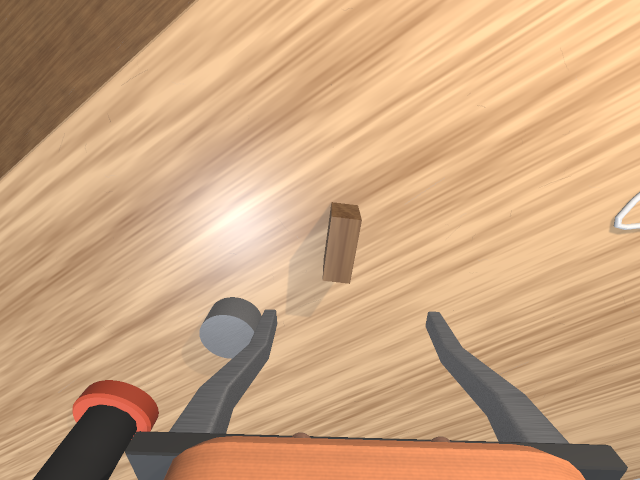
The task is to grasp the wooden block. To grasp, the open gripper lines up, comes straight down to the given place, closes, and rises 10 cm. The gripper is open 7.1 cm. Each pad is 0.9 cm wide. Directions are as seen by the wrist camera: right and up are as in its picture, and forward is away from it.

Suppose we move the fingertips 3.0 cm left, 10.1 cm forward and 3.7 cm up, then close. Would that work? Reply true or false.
false
